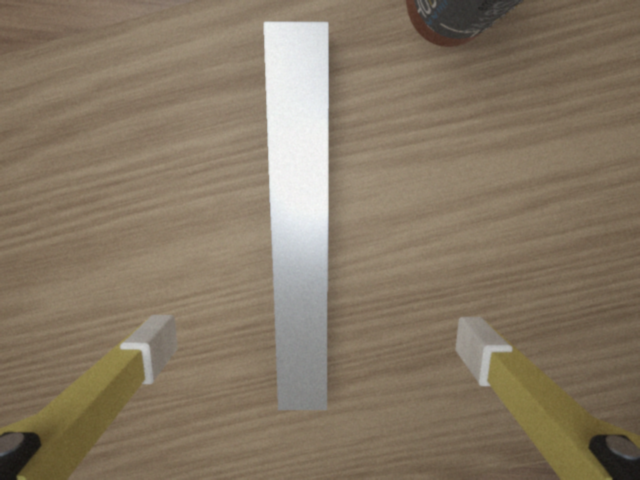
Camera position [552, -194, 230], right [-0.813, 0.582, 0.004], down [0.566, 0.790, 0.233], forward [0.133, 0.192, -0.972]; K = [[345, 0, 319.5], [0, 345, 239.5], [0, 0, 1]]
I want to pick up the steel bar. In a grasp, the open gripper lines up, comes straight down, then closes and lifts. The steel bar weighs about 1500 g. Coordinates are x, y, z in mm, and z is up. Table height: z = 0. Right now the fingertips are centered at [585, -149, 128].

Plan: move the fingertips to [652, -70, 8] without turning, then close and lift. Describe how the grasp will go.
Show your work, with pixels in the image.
Open fingertips: [244, 380] and [368, 381]
Their height above the table: 8 mm
Way in: clear.
The fingers overlap it by 14 mm from their tips.
Width at the pads: 33 mm
Once gripped, the pads press on it head-on.
Weight: about 1500 g
Center of mass: [300, 237], 108 mm horizontally from the middle of where it's gripped
That's more twist than the pads can resist.
Answer: It swings in the fingers, since they grip too far from its center of mass.

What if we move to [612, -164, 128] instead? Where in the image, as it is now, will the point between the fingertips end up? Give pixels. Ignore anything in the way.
[222, 345]

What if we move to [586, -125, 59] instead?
[342, 303]

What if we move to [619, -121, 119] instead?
[287, 423]

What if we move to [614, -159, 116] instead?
[236, 340]

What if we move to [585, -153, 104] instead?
[311, 296]

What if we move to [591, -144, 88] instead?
[312, 304]

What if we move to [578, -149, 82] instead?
[329, 275]

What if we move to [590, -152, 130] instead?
[300, 338]
